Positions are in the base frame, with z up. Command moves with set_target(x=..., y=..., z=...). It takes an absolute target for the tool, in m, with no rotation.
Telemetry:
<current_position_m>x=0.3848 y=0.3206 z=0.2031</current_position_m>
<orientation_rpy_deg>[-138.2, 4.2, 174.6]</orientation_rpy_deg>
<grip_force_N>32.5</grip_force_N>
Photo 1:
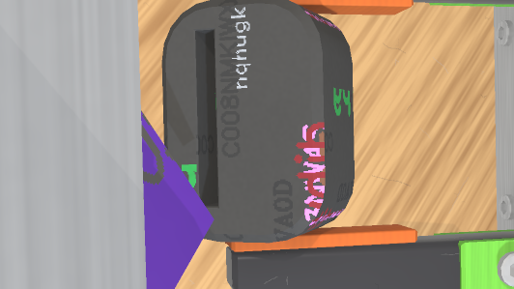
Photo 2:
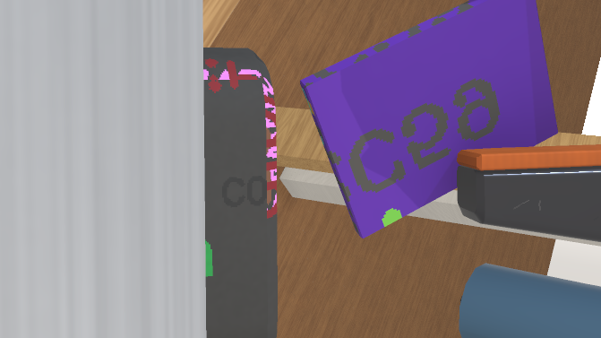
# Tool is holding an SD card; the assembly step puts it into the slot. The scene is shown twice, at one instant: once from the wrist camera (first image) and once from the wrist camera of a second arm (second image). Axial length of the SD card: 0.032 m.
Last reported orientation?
[-138.2, 4.2, 174.6]

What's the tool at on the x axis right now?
0.3848
